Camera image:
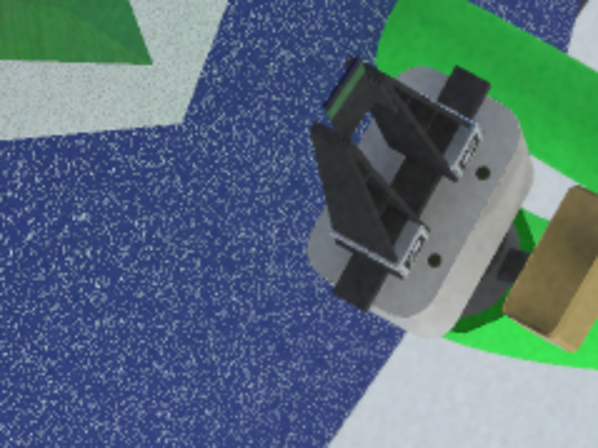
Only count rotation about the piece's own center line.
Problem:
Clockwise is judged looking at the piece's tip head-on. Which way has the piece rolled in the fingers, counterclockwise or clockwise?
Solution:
clockwise
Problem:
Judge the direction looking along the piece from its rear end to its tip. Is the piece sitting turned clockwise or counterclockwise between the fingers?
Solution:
counterclockwise
